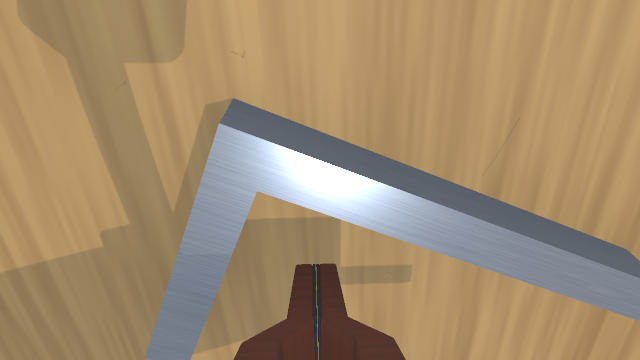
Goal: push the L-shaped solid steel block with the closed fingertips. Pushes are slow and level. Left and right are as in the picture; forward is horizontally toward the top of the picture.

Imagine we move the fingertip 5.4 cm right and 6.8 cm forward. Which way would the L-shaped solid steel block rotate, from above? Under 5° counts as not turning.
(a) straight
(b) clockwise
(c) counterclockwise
a

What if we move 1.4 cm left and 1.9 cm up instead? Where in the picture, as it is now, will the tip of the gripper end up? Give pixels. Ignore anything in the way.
(272, 334)
